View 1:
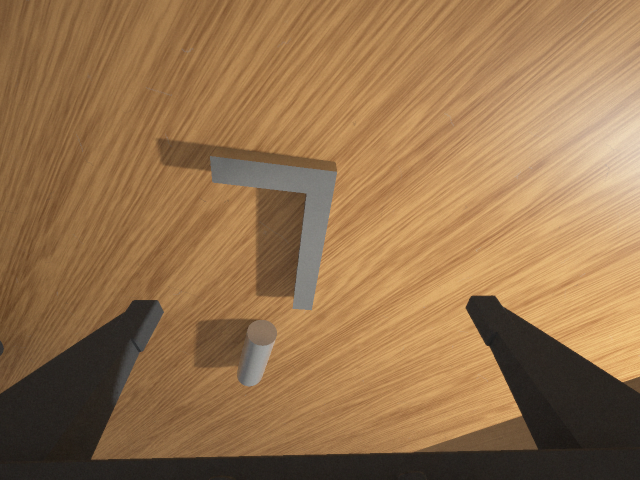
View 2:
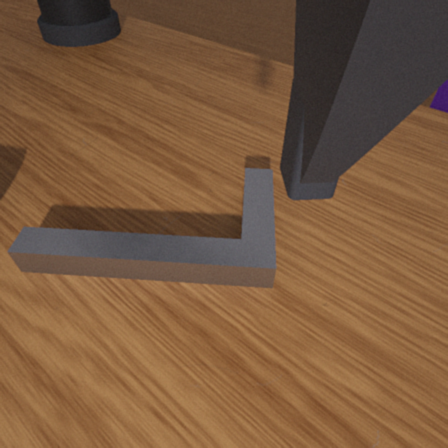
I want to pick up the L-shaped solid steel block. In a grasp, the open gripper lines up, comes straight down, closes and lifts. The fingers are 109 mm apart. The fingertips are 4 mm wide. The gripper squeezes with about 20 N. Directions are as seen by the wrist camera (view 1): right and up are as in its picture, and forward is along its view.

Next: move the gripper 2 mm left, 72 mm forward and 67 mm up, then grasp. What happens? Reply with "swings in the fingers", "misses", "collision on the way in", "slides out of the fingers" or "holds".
collision on the way in

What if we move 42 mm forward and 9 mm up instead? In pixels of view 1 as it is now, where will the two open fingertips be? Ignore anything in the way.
(208, 268) and (424, 266)

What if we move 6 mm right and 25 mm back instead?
(132, 328) and (540, 322)

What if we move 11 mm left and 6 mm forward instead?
(142, 301) and (430, 297)
